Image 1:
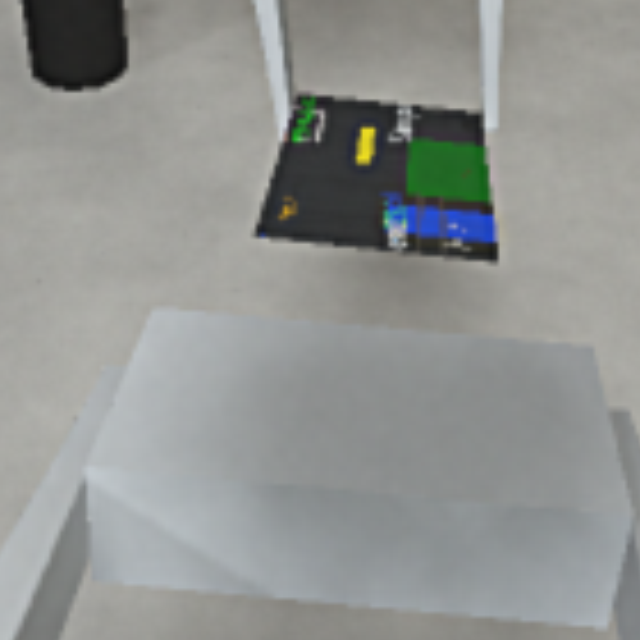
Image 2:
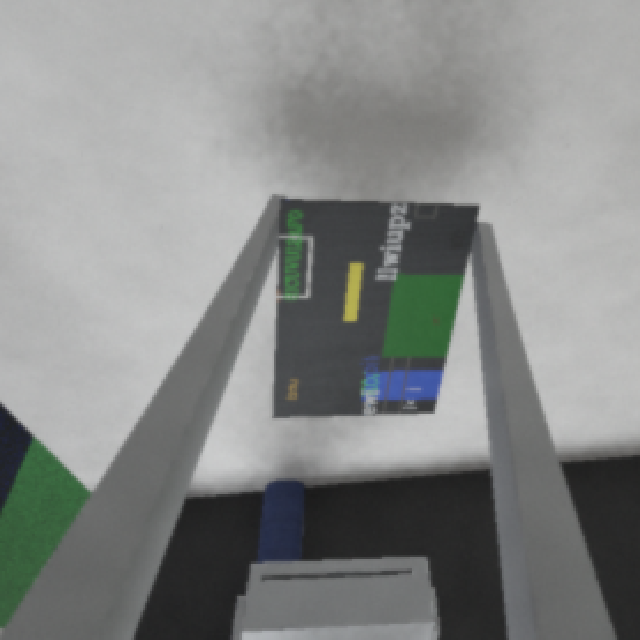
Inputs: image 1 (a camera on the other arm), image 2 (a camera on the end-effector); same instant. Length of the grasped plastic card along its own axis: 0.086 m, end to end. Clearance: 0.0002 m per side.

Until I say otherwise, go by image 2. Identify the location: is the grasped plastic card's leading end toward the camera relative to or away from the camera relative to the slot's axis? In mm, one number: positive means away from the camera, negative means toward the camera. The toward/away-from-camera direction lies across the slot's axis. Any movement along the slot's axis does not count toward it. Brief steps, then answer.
Image 2: tip at [355, 414], slot at [338, 574]
Image 1: tip at [376, 248], slot at [359, 399]
Let g be the gap along the axis, d the offset away from image 2's camera, and s the offset to the right in image 2
s ≈ -1.5 mm
In image 2 it looks 39.2 mm out along the axis: 0.4 g + 0.92 d + 0.01 s = 39.2
In image 1 it looks 32.6 mm out along the axis: 0.61 g - 0.78 d + 0.13 s = 32.6
Solving: g = 69.6 mm, d = 12.4 mm
Answer: 12.4
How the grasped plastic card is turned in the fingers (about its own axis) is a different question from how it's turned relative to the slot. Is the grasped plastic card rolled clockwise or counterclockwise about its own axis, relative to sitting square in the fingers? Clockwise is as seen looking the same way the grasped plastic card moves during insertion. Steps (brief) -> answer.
Across its tip, its midline runs from [276, 417] to [430, 412]
Square in the fingers, that would run from [278, 404] to [431, 425]
So it's rolled about 10° counterclockwise
Answer: Counterclockwise
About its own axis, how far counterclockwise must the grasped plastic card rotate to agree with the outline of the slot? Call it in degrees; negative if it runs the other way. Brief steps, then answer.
Across its tip, its midline runs from [276, 417] to [430, 412]
Matched to the slot, that would run from [276, 415] to [430, 414]
So it's rolled about 1° counterclockwise
Answer: -1
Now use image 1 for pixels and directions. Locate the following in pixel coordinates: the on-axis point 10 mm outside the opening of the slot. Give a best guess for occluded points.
[363, 362]
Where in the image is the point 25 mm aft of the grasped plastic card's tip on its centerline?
[380, 197]
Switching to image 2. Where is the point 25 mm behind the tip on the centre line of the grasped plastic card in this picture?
[361, 362]
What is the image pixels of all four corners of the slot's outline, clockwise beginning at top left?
[265, 575], [408, 569], [409, 573], [264, 579]
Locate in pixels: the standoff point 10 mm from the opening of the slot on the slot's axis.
[340, 559]
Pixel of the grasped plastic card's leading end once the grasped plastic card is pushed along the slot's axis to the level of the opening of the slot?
[339, 534]
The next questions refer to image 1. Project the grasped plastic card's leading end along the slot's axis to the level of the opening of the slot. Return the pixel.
[357, 462]
